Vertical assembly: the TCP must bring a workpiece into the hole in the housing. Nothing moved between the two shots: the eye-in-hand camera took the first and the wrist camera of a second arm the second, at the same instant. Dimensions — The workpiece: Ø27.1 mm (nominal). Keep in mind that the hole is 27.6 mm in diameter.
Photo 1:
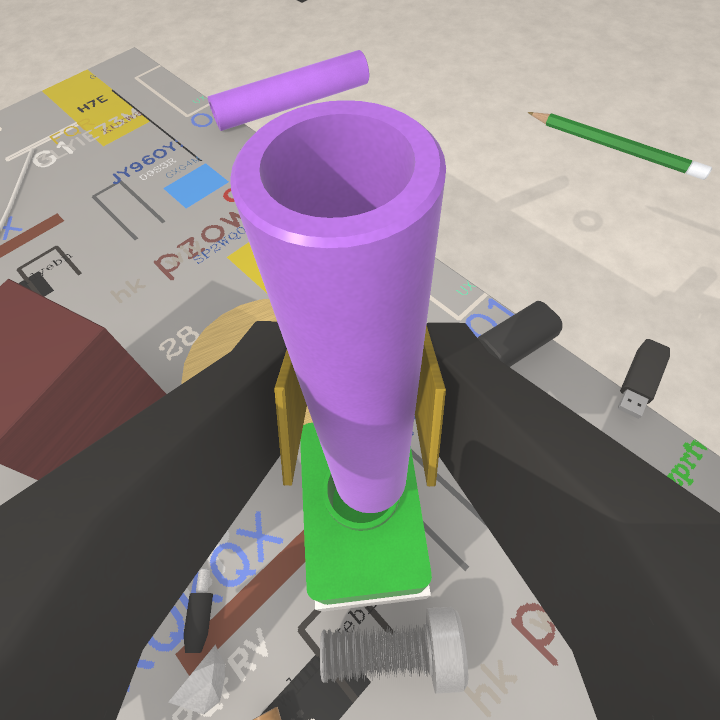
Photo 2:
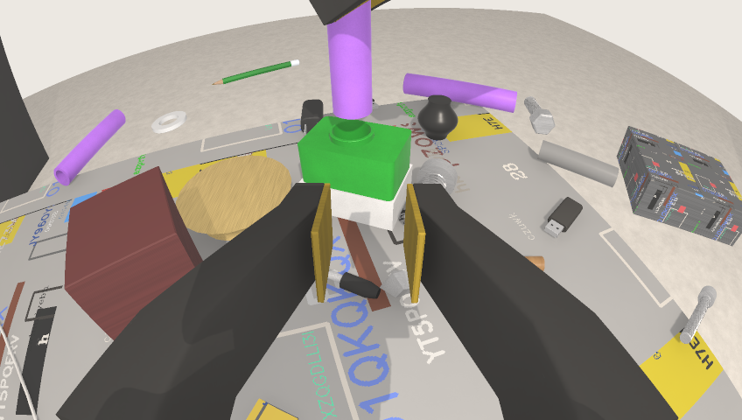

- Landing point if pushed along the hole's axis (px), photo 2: (353, 127)
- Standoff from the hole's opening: 0.0133 m
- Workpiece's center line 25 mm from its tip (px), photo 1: (368, 455)
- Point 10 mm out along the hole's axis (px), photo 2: (350, 117)
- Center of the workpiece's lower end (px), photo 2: (352, 110)
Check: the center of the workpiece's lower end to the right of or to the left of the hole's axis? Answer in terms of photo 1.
Right
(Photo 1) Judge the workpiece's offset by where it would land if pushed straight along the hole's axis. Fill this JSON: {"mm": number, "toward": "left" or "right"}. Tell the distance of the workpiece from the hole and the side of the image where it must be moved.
{"mm": 4.0, "toward": "left"}
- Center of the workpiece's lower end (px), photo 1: (370, 476)
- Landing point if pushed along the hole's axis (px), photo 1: (371, 485)
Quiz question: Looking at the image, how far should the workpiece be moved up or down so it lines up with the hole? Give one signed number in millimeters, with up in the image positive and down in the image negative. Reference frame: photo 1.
-0.7 mm
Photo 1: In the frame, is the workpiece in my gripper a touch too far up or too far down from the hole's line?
up
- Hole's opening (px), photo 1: (361, 487)
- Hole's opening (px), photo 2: (351, 129)
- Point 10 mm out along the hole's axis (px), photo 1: (360, 480)
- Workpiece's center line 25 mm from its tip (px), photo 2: (351, 76)
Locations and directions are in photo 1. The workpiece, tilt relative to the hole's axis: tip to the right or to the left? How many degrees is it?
0 degrees
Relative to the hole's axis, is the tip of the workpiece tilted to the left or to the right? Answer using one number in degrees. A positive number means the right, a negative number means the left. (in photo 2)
0
